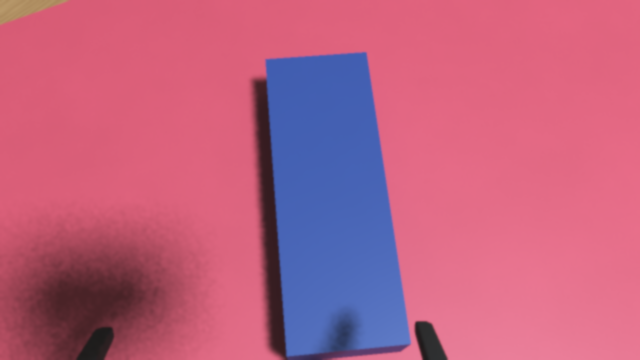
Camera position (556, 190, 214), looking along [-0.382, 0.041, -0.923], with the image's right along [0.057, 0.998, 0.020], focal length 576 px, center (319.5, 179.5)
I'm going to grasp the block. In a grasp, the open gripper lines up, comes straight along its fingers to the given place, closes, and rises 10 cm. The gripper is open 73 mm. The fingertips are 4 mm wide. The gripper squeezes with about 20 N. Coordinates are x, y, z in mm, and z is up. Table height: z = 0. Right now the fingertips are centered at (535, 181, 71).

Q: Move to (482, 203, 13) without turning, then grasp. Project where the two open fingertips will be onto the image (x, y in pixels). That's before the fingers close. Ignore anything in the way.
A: (233, 202) and (428, 200)

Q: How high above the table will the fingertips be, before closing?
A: 13 mm

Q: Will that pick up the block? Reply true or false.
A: true

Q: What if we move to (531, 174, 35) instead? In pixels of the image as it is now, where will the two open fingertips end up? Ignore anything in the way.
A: (127, 336) and (369, 331)

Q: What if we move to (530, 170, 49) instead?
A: (97, 326) and (358, 321)
